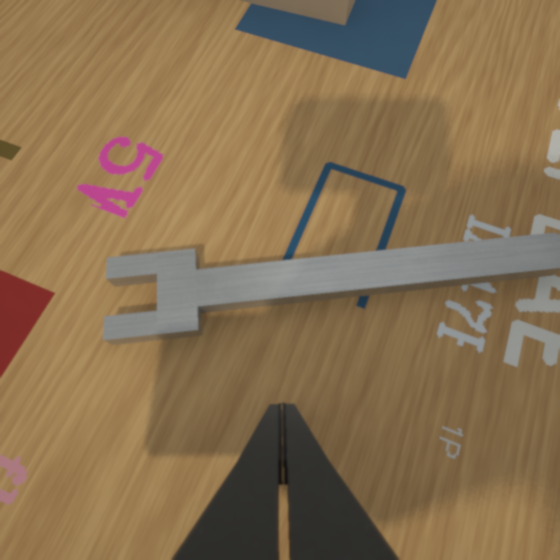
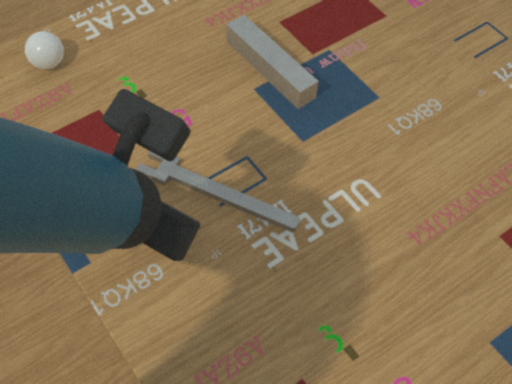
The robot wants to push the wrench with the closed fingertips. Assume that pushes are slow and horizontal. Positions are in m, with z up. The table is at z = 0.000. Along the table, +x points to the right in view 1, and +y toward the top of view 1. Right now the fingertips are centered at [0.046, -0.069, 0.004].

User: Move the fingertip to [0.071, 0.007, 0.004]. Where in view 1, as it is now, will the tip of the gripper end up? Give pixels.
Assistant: [341, 220]

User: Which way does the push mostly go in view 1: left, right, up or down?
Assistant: up

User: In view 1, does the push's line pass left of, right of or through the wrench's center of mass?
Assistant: Through it

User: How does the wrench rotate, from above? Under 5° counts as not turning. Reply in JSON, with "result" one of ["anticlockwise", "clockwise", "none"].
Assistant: {"result": "none"}

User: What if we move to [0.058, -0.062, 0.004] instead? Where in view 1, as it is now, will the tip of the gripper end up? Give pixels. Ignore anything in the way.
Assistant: [317, 391]

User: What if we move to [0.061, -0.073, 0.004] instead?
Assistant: [326, 423]

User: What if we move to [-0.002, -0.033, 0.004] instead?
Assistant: [158, 314]

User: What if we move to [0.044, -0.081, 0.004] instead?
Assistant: [277, 448]
